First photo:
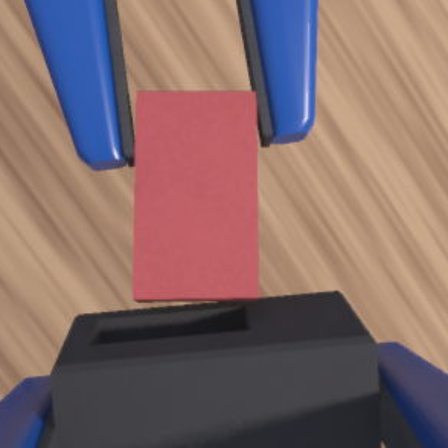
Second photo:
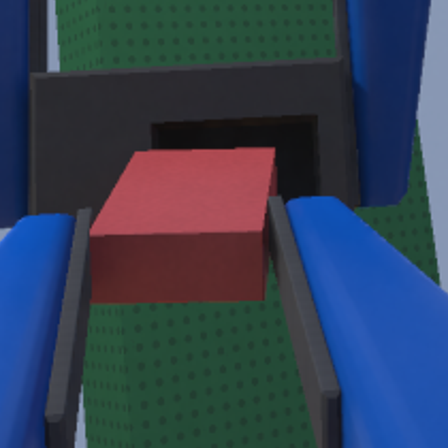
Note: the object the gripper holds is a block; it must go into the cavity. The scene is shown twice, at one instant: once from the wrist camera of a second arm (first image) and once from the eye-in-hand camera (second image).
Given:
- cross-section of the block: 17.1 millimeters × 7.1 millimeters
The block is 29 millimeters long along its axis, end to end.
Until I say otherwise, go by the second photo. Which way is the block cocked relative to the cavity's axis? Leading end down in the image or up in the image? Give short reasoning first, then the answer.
Leading end at (206, 177)
20 mm back along its center line: (187, 234)
If it were straight, that would be at (199, 170)
The difference has a component of 63.5 px down in the image
At about 9.67 px/mm, that's 63.5 / 9.67 = 6.6 mm
Its back end leans asin(6.6 / 20) = 19° that way, so its leading end points up in the image
=> Up
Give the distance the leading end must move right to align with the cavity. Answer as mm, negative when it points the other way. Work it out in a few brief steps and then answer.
Leading end at (206, 177), cavity at (236, 162)
Gap along the axis ≈ 2.6 mm
Pushed straight in, it lands at (207, 178)
Its miss has a component of 28.6 px left
Scale that way ≈ 7.98 px/mm
Offset = 28.6 / 7.98 = 3.6 mm
=> 3.6
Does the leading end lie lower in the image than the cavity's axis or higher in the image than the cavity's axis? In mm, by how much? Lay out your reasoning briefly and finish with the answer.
Leading end at (206, 177), cavity at (236, 162)
Gap along the axis ≈ 2.6 mm
Pushed straight in, it lands at (207, 178)
Its miss has a component of 15.6 px down in the image
Scale that way ≈ 8.12 px/mm
Offset = 15.6 / 8.12 = 1.9 mm
=> 1.9 mm lower
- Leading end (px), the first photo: (196, 300)
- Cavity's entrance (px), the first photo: (171, 324)
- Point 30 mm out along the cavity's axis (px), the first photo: (153, 106)
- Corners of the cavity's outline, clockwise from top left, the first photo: (97, 319), (244, 306), (251, 330), (88, 345)
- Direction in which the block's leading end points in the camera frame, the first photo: [0.02, 0.98, -0.22]
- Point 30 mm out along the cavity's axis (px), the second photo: (231, 148)
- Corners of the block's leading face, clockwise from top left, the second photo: (135, 150), (275, 147), (277, 204), (138, 207)
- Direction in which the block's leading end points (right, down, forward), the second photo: [0.02, -0.09, 1.00]
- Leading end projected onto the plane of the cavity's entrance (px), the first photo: (198, 318)
